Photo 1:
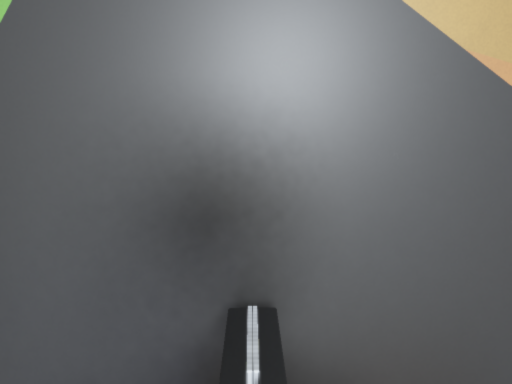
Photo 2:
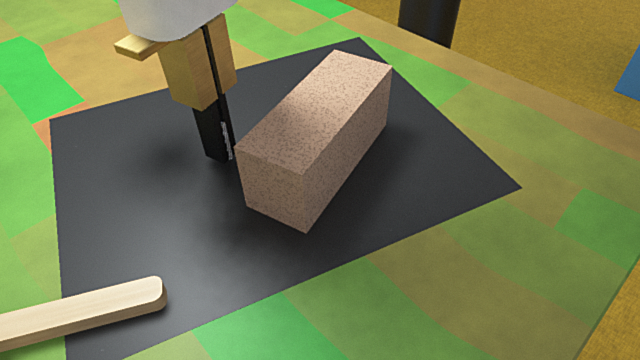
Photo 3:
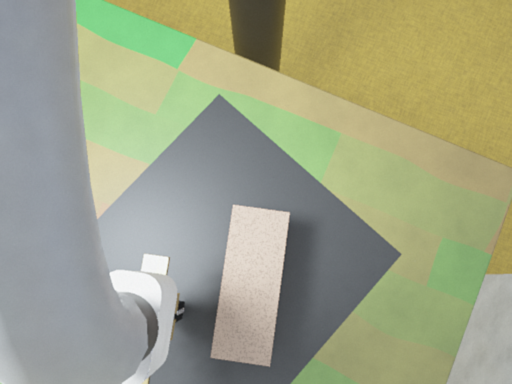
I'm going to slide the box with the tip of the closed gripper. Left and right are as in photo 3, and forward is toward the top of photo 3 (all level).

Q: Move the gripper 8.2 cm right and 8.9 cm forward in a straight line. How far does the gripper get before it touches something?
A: About 6.4 cm
